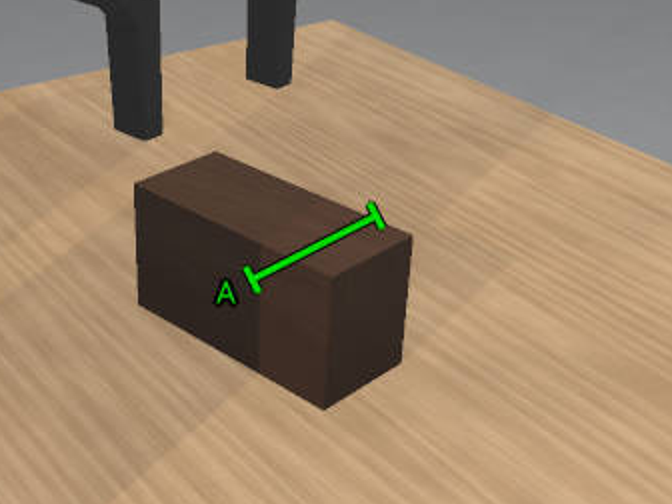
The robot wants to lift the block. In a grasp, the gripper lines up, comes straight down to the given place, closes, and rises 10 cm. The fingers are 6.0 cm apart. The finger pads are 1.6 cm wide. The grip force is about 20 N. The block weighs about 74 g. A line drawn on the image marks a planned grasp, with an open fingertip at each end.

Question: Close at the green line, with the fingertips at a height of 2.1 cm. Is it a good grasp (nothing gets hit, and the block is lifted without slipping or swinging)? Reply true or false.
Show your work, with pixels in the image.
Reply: Open fingertips: (252, 279) and (376, 215)
Way in: a finger hits the block at (272, 223).
Answer: false
